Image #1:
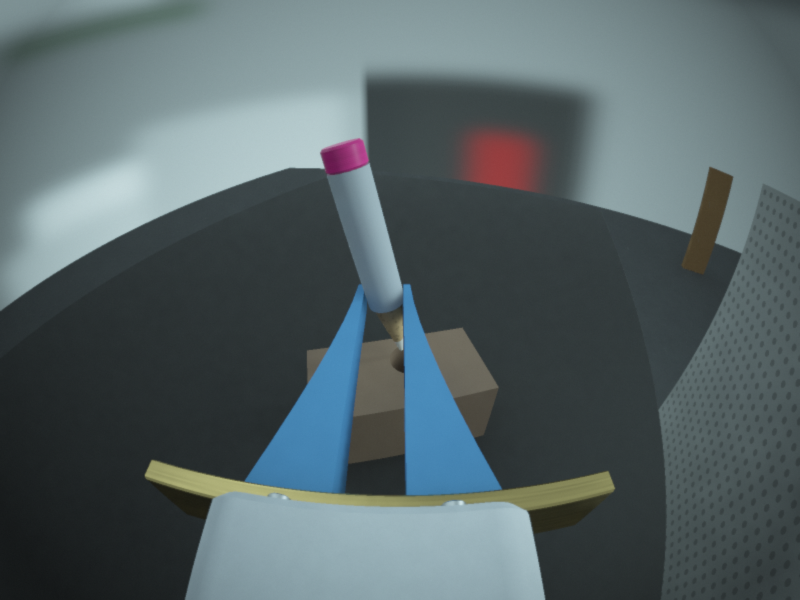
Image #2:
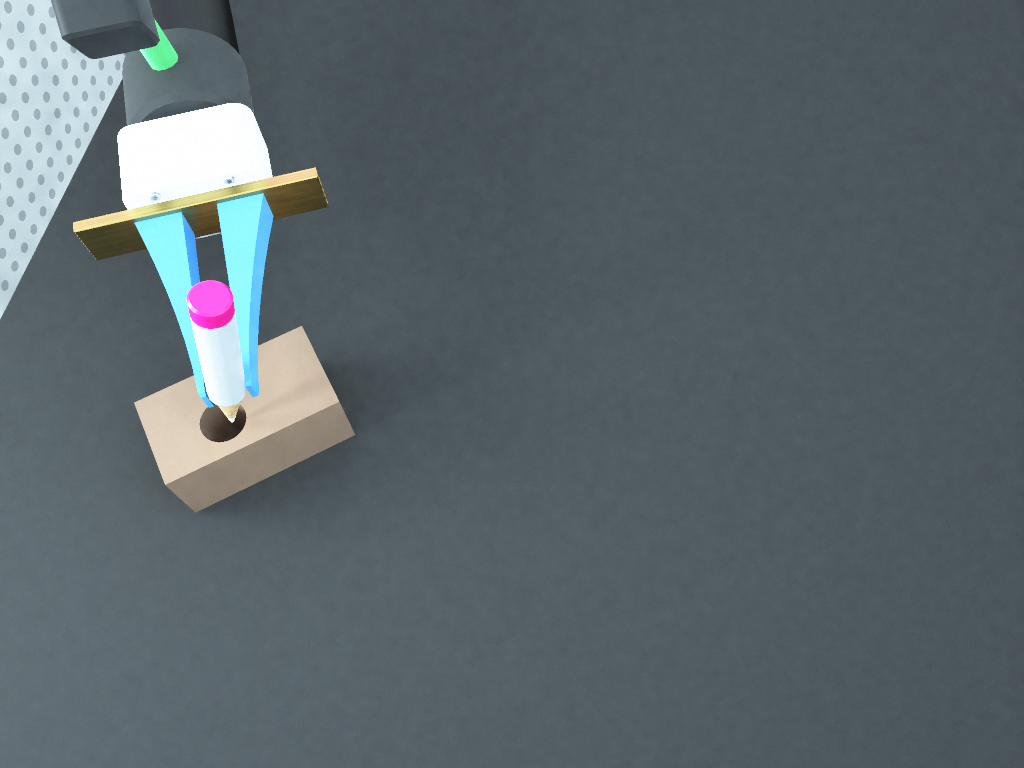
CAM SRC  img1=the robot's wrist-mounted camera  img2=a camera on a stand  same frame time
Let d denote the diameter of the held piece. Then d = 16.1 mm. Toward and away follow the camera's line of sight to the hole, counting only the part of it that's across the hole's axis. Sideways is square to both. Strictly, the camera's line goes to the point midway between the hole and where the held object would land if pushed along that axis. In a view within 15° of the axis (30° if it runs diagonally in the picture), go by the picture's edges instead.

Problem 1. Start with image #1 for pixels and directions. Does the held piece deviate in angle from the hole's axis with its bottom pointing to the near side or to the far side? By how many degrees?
far side, 1°
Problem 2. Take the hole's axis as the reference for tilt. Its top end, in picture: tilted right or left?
left
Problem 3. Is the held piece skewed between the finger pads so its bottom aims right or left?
right
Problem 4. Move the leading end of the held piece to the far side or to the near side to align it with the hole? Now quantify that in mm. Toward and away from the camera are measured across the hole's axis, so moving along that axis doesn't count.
near side, 2.9 mm
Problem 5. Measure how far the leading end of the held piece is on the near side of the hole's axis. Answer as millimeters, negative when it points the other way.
-2.9
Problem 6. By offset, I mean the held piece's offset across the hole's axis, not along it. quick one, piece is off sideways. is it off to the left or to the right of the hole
to the left
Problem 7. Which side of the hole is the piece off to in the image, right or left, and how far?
Left, 5.1 mm
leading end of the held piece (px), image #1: (401, 349)
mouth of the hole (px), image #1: (411, 358)
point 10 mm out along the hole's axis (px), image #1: (412, 343)
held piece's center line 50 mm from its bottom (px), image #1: (374, 259)
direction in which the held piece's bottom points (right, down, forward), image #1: [0.22, 0.81, 0.54]
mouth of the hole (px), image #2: (223, 420)
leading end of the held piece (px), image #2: (232, 420)
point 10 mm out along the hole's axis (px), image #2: (215, 411)
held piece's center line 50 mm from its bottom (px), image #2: (222, 364)
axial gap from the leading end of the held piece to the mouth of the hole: 3.4 mm
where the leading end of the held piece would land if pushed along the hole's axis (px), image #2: (234, 423)
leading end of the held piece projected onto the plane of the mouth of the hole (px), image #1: (401, 354)
